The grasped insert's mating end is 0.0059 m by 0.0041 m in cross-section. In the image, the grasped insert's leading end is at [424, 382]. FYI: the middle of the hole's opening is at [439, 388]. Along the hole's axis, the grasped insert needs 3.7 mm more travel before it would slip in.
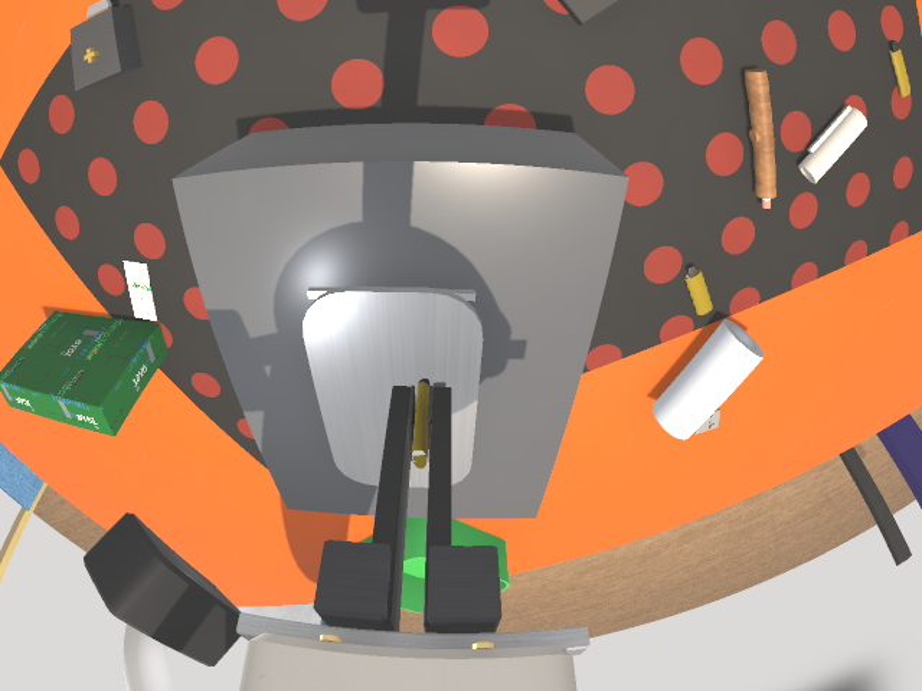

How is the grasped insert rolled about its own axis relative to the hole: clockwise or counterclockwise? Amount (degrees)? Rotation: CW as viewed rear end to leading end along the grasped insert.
Hard to tell from this view: probably between 7 deg clockwise and 24 deg counterclockwise. I'd look again from closer, or from another side.
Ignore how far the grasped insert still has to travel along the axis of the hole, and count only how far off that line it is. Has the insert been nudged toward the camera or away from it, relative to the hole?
Toward it
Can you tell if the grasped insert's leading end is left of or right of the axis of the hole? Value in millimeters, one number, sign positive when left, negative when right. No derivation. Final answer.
5.7
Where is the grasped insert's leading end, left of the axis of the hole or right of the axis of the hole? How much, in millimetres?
Left, 5.7 mm
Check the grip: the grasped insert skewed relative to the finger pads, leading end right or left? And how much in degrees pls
0 deg
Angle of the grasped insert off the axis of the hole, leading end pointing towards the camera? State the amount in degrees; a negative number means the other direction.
0
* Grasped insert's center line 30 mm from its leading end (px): [420, 443]
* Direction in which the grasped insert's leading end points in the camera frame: [-0.01, -0.63, 0.78]
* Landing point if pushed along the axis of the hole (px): [425, 375]
